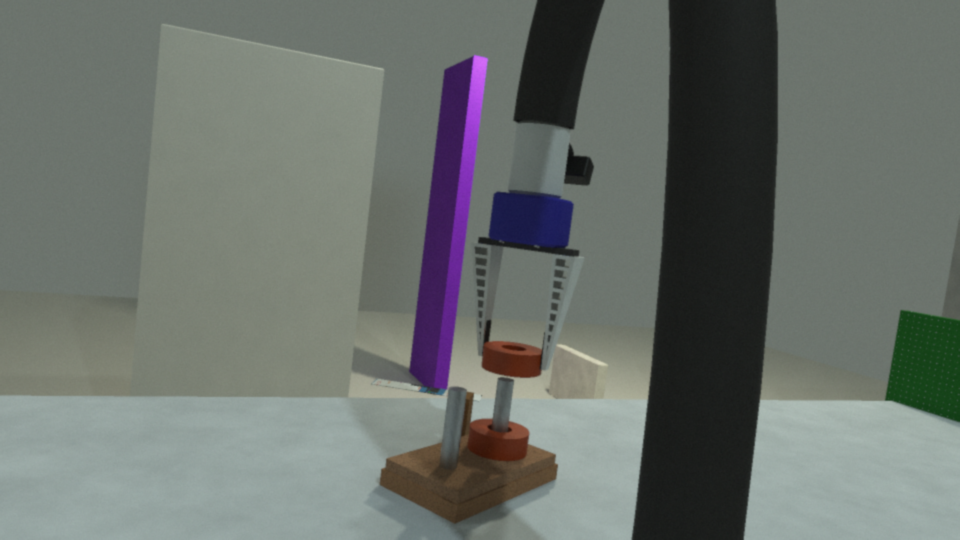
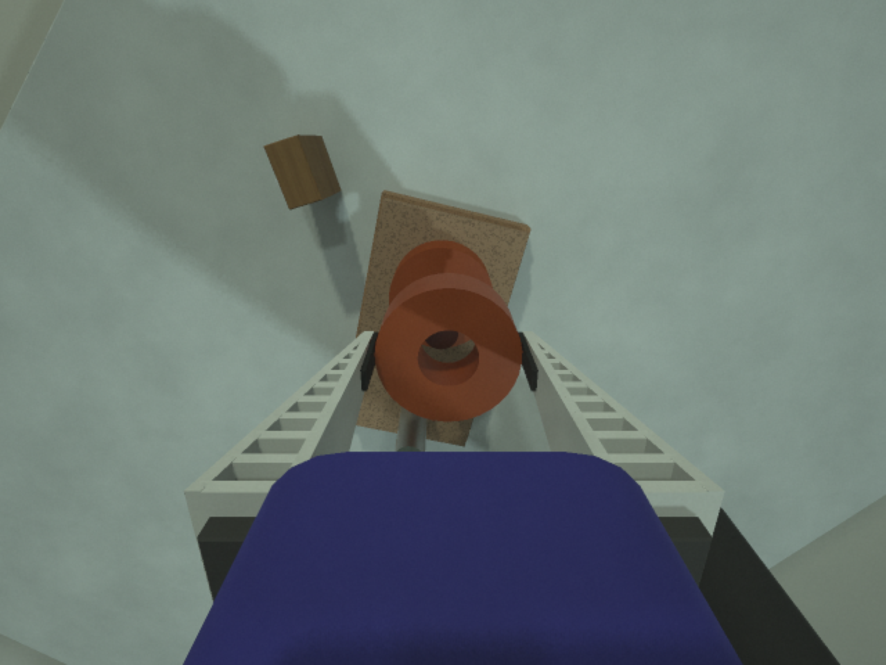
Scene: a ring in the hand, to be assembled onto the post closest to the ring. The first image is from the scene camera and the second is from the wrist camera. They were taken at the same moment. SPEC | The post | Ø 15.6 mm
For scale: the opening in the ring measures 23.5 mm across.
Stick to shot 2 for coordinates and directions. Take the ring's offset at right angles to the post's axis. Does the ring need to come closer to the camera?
No.
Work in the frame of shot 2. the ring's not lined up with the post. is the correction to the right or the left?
to the left
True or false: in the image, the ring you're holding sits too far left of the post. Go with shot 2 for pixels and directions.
False
